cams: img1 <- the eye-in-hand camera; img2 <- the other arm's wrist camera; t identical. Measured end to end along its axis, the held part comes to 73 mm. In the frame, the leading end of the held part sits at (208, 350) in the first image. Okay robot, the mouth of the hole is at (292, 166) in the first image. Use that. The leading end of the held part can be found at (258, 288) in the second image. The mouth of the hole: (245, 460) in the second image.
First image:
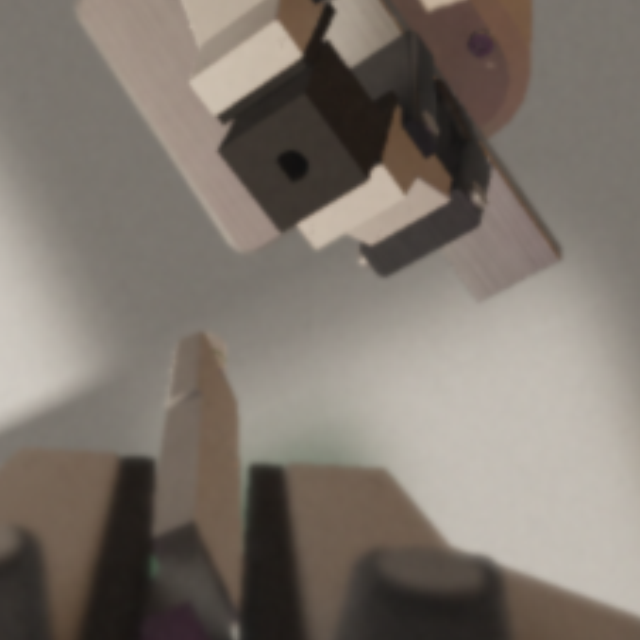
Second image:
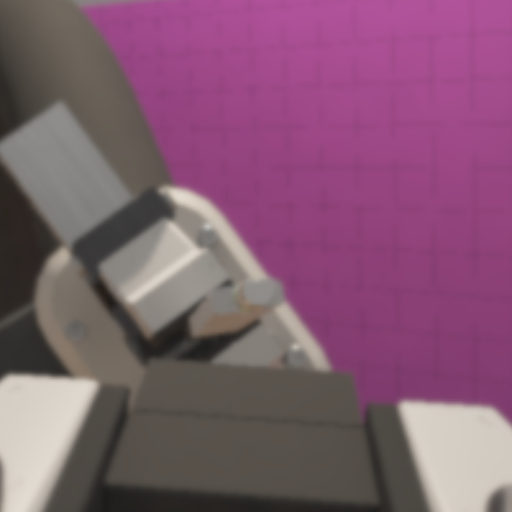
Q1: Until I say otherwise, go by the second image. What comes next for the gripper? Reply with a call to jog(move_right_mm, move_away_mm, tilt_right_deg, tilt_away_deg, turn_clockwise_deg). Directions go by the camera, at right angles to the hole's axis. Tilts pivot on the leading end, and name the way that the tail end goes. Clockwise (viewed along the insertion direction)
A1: jog(0.0, 1.9, 7, -21, -12)
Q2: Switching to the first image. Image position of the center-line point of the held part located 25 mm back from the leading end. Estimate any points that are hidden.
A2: (204, 417)
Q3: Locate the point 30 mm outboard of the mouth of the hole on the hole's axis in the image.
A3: (252, 265)
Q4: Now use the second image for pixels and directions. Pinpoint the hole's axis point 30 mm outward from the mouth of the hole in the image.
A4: (254, 348)
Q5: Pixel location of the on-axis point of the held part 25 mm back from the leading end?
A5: (235, 306)
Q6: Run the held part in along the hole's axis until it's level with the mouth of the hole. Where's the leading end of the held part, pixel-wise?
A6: (246, 437)
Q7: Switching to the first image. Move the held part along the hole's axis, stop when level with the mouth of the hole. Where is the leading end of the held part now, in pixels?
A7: (281, 173)
